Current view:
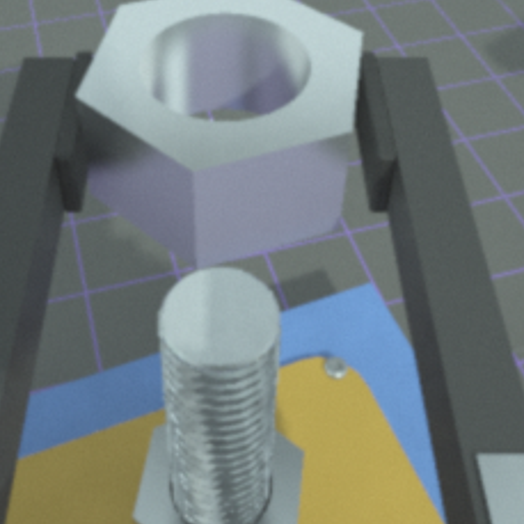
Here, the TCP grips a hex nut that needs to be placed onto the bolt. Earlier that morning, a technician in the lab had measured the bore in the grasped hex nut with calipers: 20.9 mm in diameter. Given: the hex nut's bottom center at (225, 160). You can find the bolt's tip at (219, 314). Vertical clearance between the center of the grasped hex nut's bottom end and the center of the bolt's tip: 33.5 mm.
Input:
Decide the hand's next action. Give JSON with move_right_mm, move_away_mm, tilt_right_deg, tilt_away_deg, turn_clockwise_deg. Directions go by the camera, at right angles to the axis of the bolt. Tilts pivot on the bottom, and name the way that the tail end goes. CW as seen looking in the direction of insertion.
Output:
{"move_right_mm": -0.9, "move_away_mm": -1.1, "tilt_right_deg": 0, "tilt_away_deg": 0, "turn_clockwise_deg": 0}
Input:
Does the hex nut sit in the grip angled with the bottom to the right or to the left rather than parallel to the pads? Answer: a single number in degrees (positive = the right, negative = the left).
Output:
0
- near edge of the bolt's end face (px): (219, 365)
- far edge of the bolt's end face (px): (219, 267)
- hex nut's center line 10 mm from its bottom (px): (225, 105)
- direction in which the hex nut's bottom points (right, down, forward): [0.00, 0.77, 0.64]
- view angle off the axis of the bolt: 34 degrees
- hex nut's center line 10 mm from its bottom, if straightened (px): (225, 105)
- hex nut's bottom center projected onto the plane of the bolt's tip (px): (225, 308)
